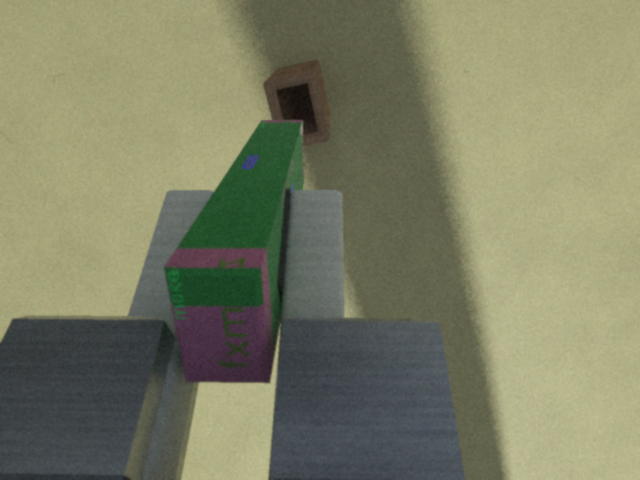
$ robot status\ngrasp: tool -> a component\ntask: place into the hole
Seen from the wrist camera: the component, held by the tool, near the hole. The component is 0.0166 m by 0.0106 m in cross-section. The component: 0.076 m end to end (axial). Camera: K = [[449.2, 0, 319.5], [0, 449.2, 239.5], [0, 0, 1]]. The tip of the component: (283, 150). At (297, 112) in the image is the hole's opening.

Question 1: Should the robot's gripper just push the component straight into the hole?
No. Twist the component 11.6° counterclockwise, as seen from its back end. Move the component 1.5 mm up in the image. Then push it straight in.
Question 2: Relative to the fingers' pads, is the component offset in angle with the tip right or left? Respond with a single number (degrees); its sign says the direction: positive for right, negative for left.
0.0
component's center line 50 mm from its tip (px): (254, 232)
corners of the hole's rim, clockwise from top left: (275, 90), (307, 83), (318, 133), (287, 139)
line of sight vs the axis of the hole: 11.7°
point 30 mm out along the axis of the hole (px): (290, 132)
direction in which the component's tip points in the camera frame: [0.02, -0.45, 0.89]
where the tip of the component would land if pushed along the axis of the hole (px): (295, 116)
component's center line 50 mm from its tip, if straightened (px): (254, 232)
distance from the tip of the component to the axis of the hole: 1.6 mm
